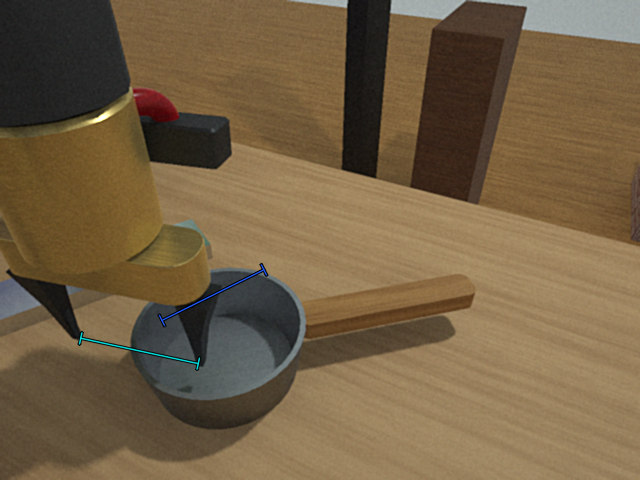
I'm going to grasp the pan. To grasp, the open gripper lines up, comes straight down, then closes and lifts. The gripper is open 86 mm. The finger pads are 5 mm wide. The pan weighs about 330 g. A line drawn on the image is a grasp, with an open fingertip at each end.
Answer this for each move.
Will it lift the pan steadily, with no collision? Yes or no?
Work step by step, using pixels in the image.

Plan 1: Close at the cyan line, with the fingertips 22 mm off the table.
Open fingertips: [80, 338] and [198, 363]
Way in: clear.
The fingers overlap it by 19 mm from their tips.
Width at the pads: 8 mm
Once gripped, the pads press on it about 20° from head-on.
Weight: about 330 g
Center of mass: [242, 346], 64 mm horizontally from the middle of where it's gripped
That's more twist than the pads can resist.
Answer: No
